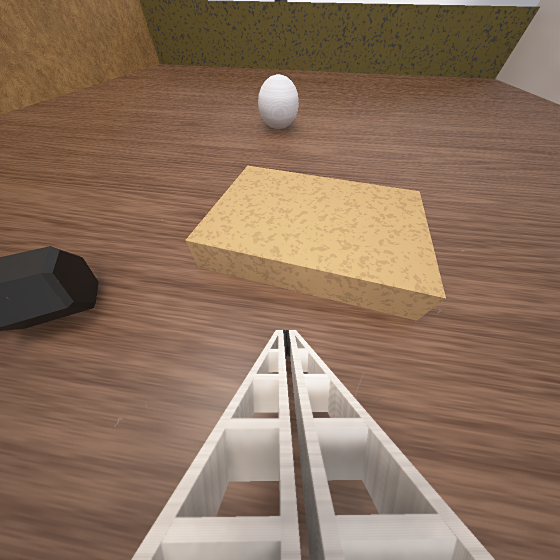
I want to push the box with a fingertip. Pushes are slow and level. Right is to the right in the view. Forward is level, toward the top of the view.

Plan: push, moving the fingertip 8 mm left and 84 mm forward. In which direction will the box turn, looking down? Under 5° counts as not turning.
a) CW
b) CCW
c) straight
a

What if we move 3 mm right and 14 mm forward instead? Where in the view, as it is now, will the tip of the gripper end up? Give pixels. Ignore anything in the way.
(289, 312)

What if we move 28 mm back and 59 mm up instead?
(296, 355)

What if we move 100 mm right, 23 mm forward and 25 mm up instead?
(471, 277)
